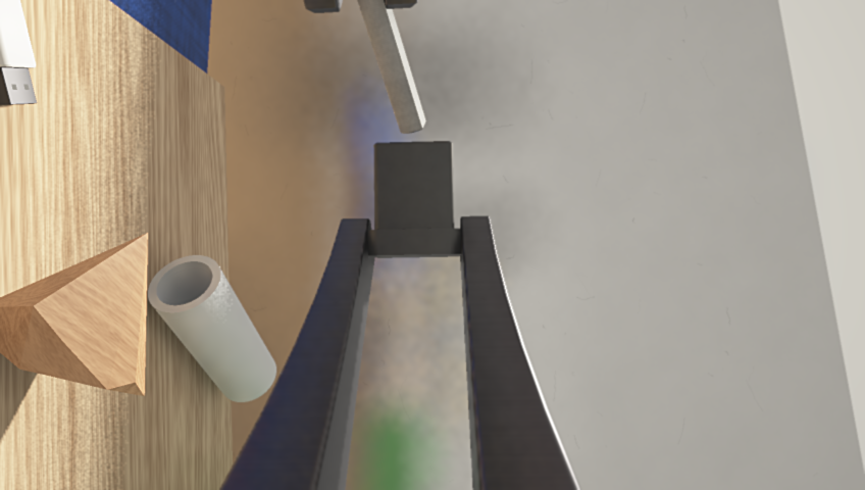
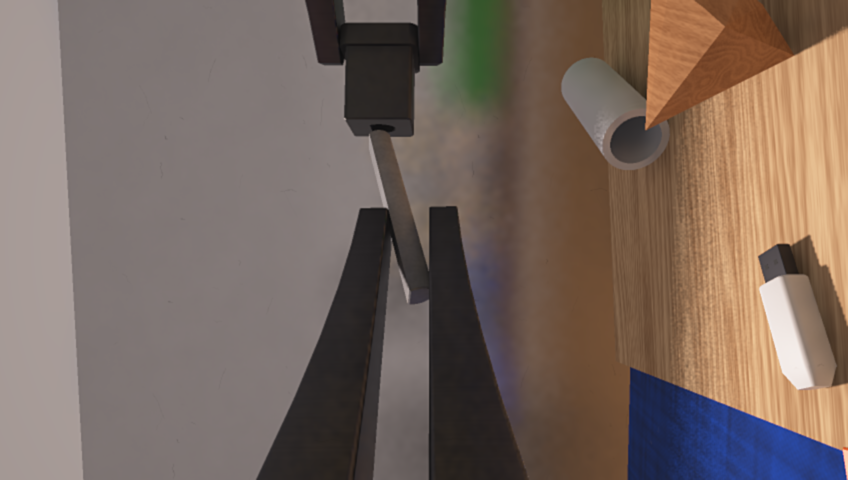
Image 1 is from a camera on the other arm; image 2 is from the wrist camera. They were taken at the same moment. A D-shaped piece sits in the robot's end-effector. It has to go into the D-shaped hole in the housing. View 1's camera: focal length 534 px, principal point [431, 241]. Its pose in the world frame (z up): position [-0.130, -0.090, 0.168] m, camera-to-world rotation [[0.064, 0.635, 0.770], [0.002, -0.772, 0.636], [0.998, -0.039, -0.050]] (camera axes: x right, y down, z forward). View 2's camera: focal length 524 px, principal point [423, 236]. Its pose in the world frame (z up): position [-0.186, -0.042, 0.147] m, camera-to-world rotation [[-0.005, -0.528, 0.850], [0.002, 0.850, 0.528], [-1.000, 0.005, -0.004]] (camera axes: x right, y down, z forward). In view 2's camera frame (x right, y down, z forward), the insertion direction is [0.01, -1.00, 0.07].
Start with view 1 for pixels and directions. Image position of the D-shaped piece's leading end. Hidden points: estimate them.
[415, 128]
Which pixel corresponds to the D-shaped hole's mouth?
[414, 150]
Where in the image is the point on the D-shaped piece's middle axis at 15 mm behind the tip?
[396, 64]
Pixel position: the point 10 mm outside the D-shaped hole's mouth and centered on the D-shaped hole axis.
[414, 109]
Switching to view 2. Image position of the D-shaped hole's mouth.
[380, 128]
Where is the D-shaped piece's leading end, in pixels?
[376, 139]
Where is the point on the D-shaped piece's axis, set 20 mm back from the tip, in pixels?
[391, 195]
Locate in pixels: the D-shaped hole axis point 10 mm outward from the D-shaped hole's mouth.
[380, 163]
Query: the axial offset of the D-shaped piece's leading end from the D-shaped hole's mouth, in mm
4.3
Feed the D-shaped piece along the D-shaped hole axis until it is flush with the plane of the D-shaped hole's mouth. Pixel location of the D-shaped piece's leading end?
[377, 124]
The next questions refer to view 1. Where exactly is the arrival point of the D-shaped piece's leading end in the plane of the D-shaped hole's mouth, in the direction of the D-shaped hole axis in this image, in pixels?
[416, 146]
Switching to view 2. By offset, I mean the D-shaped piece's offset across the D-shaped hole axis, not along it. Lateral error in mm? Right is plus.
-1.0 mm
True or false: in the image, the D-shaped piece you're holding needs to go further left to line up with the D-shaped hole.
False
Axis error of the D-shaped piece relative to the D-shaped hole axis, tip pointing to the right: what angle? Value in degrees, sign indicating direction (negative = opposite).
-12
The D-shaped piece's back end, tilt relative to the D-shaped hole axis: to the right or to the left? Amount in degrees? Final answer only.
12° right
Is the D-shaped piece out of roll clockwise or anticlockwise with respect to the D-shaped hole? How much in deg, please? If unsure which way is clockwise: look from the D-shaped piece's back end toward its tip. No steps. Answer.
10° clockwise
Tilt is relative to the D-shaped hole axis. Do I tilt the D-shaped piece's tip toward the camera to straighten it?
Yes.
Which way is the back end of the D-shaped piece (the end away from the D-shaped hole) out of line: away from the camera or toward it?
Toward it
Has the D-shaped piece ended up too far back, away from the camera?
No
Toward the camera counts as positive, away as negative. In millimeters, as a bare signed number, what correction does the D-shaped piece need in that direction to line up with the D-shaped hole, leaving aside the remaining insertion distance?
-4.1
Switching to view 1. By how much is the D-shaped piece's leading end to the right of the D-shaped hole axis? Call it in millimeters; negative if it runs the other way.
+0.4
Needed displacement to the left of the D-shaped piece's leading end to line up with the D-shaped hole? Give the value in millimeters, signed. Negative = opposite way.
+0.4
